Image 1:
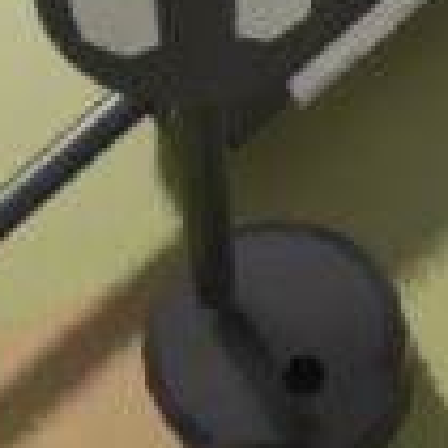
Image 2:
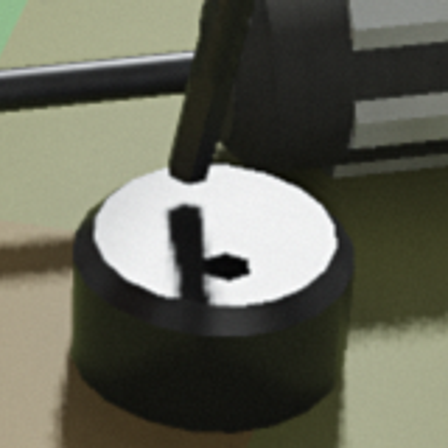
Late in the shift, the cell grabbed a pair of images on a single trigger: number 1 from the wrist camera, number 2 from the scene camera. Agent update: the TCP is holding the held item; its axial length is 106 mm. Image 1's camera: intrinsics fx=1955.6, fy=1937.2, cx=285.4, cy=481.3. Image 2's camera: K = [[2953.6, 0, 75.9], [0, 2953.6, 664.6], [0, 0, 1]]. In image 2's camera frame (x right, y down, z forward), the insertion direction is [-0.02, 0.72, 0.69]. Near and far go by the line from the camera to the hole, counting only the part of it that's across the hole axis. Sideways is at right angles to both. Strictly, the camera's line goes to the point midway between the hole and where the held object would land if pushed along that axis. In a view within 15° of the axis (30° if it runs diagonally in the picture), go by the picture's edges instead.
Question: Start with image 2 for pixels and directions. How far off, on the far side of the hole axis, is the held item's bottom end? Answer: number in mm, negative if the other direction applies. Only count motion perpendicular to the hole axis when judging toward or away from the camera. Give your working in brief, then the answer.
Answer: Image 2: bottom at (186, 175), hole at (227, 266)
Image 1: bottom at (213, 292), hole at (304, 375)
Let g be the gap along the axis, d the offset away from image 2's camera, and s the offset to the right in image 2
s ≈ -3.8 mm
In image 2 it looks 7.3 mm out along the axis: 0.81 g + 0.59 d + 0.01 s = 7.3
In image 1 it looks 9.8 mm out along the axis: 0.31 g + 0.95 d + 0.01 s = 9.8
Solving: g = 2.0 mm, d = 9.7 mm
Answer: 9.7
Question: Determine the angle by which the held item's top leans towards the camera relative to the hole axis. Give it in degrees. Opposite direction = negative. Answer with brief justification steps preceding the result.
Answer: Bottom at (186, 175)
10 mm back along its center line: (213, 72)
If it were straight, that would be at (192, 71)
The difference has a component of 1.1 px away from the camera
At about 6.77 px/mm, that's 1.1 / 6.77 = 0.2 mm
Its top leans asin(0.2 / 10) = 1° that way, so its bottom points towards the camera
Answer: -1
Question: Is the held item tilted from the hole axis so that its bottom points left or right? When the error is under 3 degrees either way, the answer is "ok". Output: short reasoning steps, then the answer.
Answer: Bottom at (186, 175)
10 mm back along its center line: (213, 72)
If it were straight, that would be at (192, 71)
The difference has a component of 20.7 px right
At about 12.42 px/mm, that's 20.7 / 12.42 = 1.7 mm
Its top leans asin(1.7 / 10) = 10° that way, so its bottom points left
Answer: Left
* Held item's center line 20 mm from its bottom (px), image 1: (204, 186)
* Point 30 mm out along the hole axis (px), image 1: (246, 256)
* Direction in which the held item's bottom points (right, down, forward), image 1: [0.00, 0.31, 0.95]
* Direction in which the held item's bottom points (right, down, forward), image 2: [-0.19, 0.71, 0.68]
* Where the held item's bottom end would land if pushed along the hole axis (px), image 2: (185, 195)
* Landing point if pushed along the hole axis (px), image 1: (217, 300)
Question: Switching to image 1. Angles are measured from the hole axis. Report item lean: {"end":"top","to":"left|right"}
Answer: {"end":"top","to":"right"}
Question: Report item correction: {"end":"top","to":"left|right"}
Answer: {"end":"top","to":"left"}
